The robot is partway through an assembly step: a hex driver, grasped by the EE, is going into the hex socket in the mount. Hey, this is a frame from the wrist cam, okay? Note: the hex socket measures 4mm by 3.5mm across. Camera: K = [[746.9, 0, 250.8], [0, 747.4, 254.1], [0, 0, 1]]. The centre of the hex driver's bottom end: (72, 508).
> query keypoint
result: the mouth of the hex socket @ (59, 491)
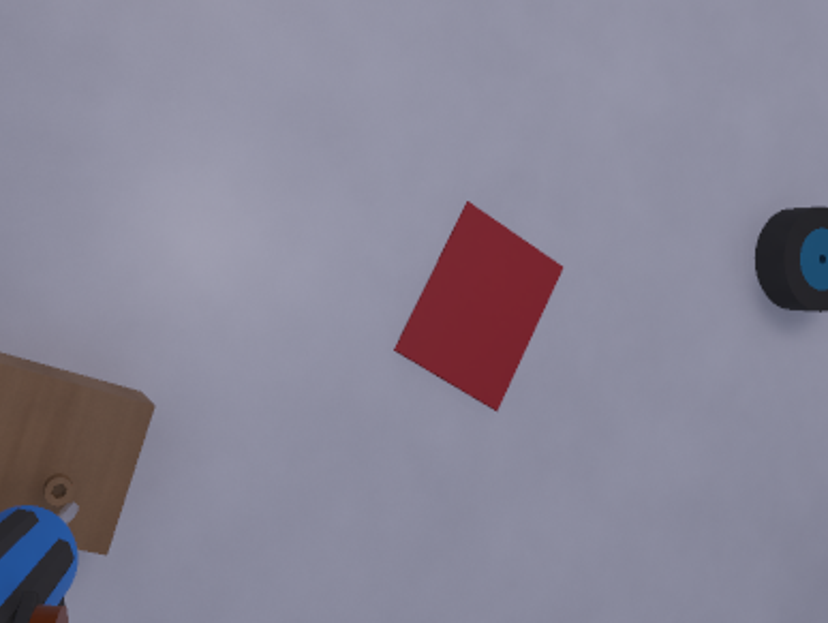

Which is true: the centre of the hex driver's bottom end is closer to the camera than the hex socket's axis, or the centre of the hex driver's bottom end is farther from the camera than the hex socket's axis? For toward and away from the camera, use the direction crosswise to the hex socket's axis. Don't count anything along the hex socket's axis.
closer
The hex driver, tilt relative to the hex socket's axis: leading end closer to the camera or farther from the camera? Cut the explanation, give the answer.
farther
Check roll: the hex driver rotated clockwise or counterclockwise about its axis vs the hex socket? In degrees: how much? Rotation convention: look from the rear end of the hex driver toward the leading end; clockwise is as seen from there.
Unclear from this view: somewhere between 22 degrees clockwise and 21 degrees counterclockwise. I'd look again from closer, or from another side.
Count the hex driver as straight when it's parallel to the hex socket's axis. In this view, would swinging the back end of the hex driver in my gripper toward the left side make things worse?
Yes
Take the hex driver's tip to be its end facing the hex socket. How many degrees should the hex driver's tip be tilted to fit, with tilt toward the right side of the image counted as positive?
-16°
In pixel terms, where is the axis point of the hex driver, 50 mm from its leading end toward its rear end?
(5, 581)
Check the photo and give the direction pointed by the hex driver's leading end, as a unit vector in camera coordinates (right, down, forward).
[-0.01, 0.09, 1.00]
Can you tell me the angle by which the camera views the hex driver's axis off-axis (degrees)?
18 degrees
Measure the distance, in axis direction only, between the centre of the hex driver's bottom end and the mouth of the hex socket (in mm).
25 mm
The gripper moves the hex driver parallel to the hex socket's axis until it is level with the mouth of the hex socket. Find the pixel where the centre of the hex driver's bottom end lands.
(64, 478)
